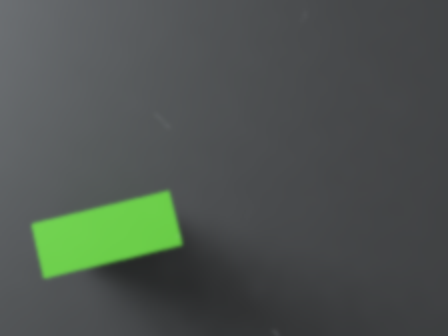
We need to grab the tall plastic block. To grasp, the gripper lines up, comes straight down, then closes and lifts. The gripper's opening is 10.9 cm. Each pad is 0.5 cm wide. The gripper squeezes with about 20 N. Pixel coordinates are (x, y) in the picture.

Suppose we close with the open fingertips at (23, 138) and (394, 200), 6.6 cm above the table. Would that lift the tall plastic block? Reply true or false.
false
